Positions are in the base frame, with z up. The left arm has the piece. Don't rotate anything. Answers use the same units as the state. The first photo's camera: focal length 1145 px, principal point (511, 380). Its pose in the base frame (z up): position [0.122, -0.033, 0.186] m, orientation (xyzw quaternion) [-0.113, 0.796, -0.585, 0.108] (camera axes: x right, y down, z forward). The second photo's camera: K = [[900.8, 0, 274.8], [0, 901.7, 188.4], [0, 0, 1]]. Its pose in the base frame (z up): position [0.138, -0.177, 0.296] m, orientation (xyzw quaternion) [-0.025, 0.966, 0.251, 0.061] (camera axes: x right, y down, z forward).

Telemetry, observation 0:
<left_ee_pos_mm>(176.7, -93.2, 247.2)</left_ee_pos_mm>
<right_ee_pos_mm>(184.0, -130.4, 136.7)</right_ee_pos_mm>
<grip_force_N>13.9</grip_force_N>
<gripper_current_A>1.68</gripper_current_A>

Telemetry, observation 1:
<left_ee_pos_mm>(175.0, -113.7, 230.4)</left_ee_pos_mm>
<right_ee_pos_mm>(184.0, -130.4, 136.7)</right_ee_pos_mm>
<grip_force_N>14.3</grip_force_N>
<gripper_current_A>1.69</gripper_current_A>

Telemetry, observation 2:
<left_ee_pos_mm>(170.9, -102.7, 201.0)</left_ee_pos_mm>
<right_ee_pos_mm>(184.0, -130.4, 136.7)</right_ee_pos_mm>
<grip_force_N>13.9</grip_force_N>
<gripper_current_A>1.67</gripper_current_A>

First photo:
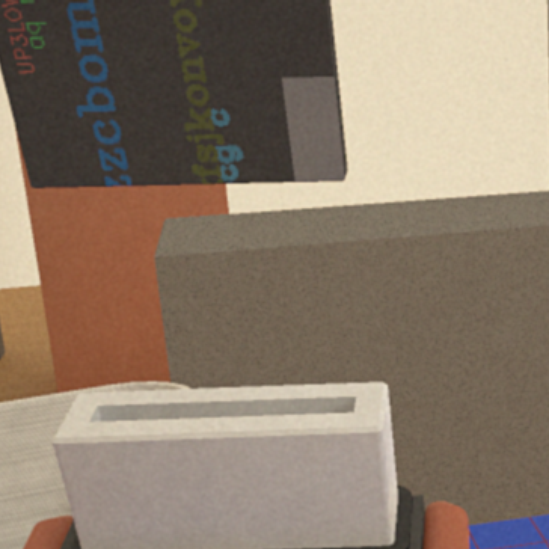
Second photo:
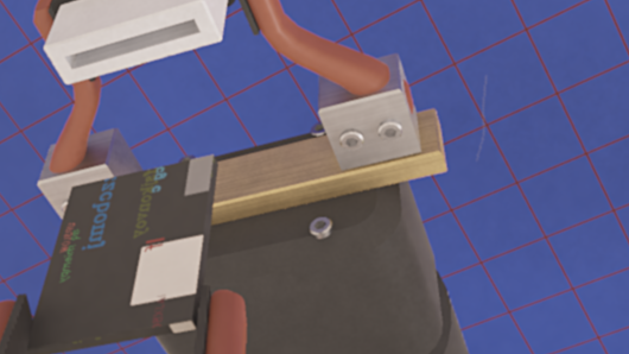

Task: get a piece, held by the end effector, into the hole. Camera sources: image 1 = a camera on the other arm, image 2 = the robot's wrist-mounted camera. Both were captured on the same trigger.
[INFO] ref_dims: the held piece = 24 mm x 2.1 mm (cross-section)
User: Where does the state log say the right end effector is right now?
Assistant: (184.0, -130.4, 136.7)
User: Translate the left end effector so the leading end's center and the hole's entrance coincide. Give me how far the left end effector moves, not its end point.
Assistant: (7.6, -12.4, -23.2)
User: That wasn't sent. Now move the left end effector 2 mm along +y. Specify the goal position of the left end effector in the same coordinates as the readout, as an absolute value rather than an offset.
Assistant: (170.9, -100.7, 201.0)
